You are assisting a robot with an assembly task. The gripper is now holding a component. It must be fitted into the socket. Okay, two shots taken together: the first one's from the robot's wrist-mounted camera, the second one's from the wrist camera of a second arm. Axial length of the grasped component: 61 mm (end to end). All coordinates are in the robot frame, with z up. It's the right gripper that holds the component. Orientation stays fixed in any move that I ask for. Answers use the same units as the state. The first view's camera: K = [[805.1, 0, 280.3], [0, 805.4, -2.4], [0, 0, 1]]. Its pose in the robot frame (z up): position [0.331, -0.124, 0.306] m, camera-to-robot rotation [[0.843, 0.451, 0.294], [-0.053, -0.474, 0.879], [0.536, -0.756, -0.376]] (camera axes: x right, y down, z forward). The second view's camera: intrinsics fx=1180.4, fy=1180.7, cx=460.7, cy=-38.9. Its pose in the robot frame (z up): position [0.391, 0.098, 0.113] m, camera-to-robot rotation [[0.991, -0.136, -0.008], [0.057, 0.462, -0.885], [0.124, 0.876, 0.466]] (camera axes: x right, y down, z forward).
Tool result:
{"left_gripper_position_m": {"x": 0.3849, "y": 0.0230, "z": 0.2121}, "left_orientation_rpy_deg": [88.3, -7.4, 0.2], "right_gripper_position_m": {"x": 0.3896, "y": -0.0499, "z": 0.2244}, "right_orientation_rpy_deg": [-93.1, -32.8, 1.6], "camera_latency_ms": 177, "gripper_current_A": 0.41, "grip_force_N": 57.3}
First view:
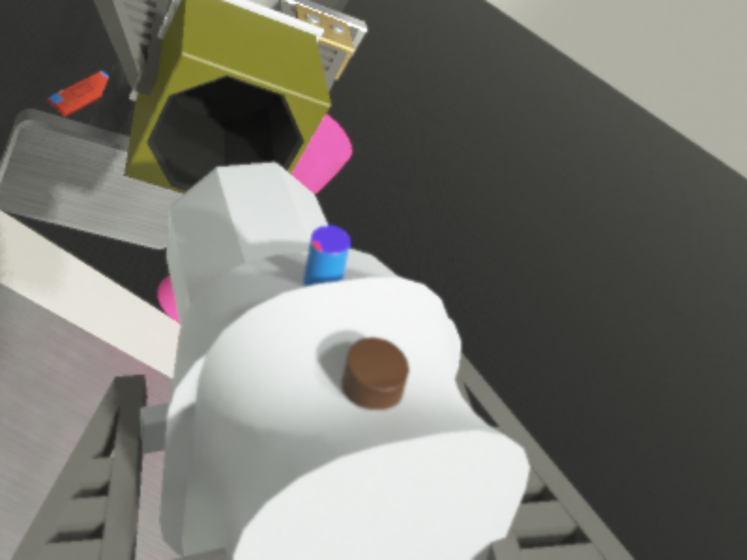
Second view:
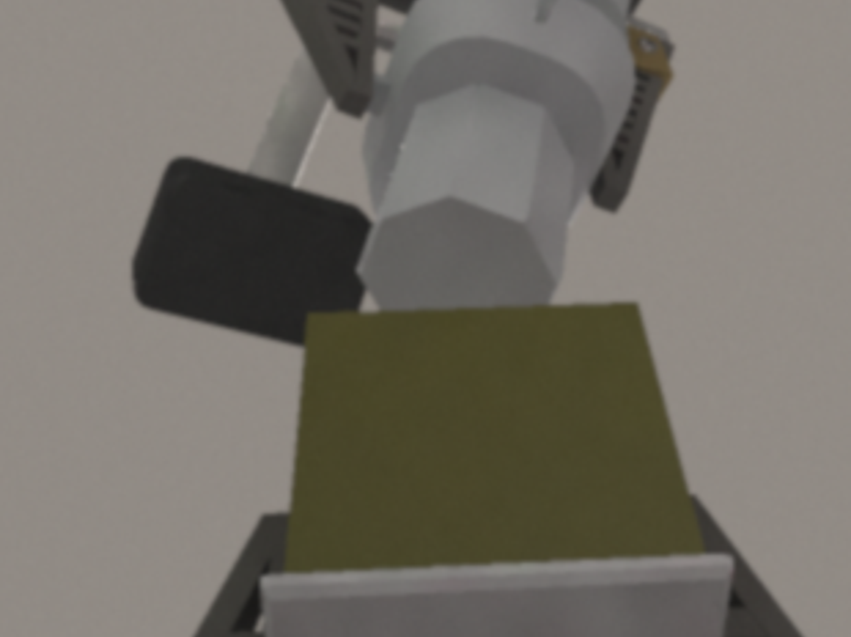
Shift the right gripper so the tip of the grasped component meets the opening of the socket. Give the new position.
{"x": 0.3905, "y": -0.0211, "z": 0.2181}
